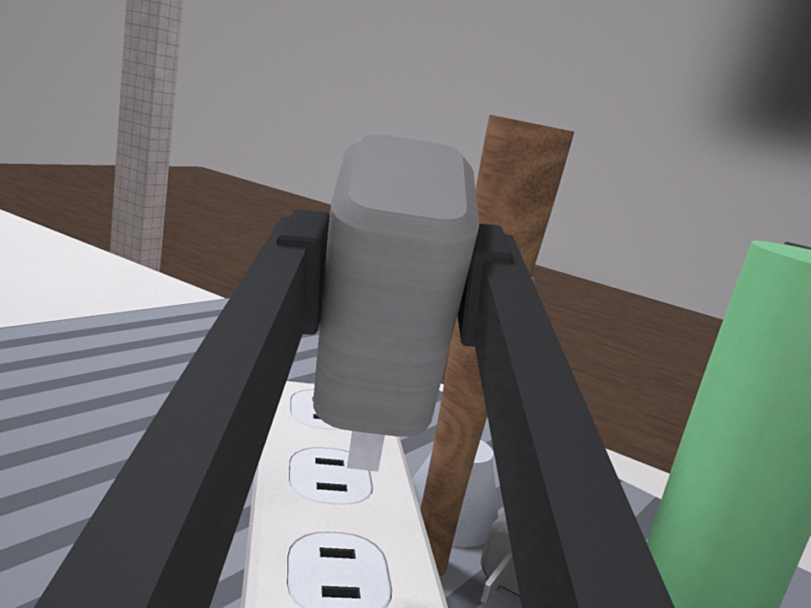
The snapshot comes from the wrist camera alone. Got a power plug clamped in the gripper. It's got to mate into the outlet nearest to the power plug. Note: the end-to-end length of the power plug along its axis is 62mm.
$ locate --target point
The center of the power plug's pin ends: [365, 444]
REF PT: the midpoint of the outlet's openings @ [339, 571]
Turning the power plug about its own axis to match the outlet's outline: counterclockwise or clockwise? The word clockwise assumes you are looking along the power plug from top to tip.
Counterclockwise

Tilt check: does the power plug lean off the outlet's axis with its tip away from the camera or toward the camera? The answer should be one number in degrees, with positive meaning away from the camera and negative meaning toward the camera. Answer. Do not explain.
19.6

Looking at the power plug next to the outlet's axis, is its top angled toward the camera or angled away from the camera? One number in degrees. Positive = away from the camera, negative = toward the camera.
-19.6

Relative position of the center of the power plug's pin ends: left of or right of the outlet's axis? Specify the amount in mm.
0 mm

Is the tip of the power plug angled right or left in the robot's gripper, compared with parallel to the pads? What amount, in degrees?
4.3 degrees left

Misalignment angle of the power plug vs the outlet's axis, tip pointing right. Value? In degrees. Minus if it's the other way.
1.1

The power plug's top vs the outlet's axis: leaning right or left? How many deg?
1.1 degrees left

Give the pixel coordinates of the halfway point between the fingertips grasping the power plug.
[395, 261]

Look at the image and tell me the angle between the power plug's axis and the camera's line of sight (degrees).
41.9

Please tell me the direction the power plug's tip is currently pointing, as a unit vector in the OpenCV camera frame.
[-0.15, 0.79, 0.59]

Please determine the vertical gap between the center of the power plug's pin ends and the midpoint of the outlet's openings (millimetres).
32

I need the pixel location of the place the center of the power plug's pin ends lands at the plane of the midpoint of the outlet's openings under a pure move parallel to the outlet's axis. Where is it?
[340, 573]
